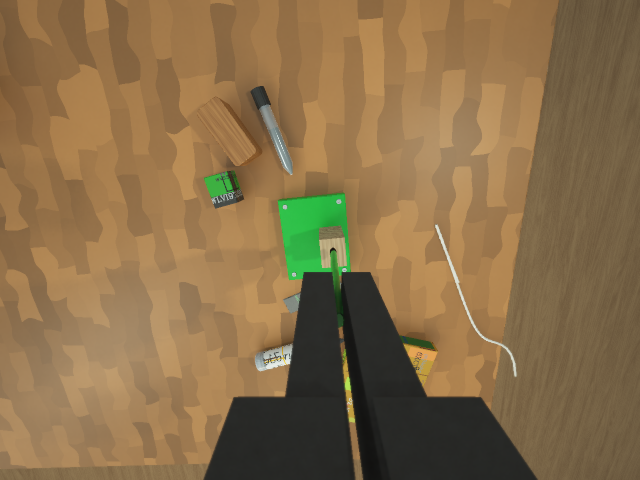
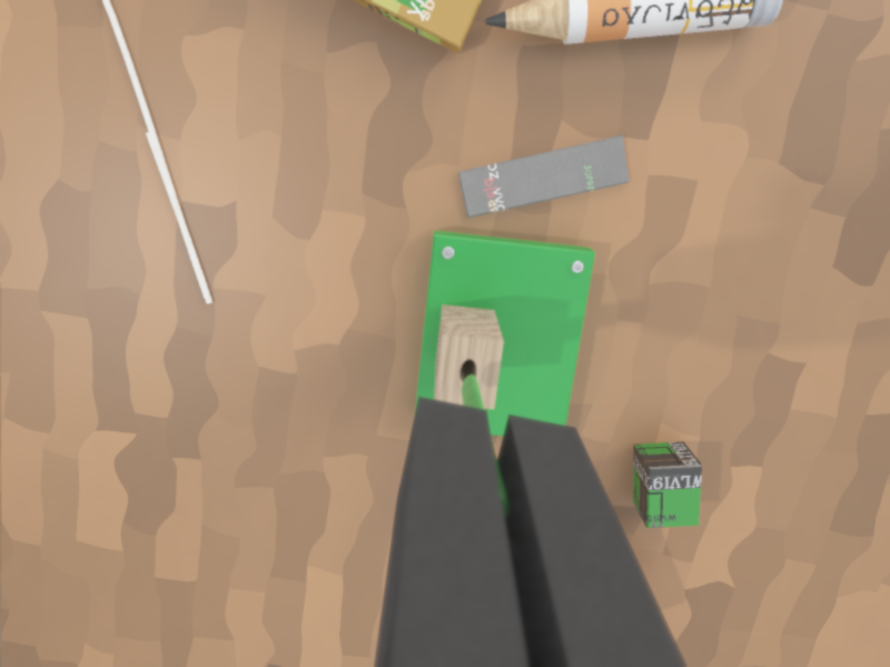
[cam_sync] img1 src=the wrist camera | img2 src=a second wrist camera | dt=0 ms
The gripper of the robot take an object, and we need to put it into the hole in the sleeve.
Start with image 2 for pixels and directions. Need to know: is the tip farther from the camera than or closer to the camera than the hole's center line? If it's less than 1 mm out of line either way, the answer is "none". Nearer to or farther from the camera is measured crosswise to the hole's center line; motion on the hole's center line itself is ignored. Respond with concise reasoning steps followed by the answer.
Image 2: tip at (469,387), hole at (468,372)
Image 1: tip at (333,255), hole at (333,253)
Let g be the gap along the axis, d the offset away from image 2's camera, and s the offset to the right in image 2
s ≈ -0.1 mm
In image 2 it looks 4.1 mm out along the axis: 0.33 g + 0.94 d = 4.1
In image 1 it looks 1.6 mm out along the axis: 0.32 g - 0.93 d + 0.15 s = 1.6
Solving: g = 8.8 mm, d = 1.3 mm
So: farther
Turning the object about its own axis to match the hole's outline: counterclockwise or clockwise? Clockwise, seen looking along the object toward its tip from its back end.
counterclockwise
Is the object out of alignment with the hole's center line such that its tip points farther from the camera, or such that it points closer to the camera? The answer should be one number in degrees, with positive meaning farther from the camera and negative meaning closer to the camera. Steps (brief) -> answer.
If it were straight, the object would be seen about 20° from end-on
It's seen about 18° from end-on
Its back end leans 20 - 18 = 2° closer to the camera, so its tip points farther from the camera
So: 2
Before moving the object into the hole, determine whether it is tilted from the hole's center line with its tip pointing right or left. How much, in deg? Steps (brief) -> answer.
Tip at (469,387)
10 mm back along its center line: (471,398)
If it were straight, that would be at (470,400)
The difference has a component of 1.1 px right
At about 3.77 px/mm, that's 1.1 / 3.77 = 0.3 mm
Its back end leans asin(0.3 / 10) = 2° that way, so its tip points left
So: 2° left
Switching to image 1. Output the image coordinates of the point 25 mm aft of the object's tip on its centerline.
(334,271)
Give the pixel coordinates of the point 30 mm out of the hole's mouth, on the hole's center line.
(335,268)
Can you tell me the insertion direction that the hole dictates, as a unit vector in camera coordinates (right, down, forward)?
[0.00, -0.27, 0.96]
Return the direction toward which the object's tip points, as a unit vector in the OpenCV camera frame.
[0.01, -0.32, 0.95]
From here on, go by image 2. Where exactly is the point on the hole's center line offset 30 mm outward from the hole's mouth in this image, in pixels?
(472,412)
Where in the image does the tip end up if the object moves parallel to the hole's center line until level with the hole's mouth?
(468,376)
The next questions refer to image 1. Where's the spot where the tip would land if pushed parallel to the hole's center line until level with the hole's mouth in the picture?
(332,251)
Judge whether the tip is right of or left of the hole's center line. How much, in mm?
0.1 mm left
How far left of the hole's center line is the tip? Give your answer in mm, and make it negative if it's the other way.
0.1
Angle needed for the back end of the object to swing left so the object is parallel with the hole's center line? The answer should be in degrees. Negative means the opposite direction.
-1
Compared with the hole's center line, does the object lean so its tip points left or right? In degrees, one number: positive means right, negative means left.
1
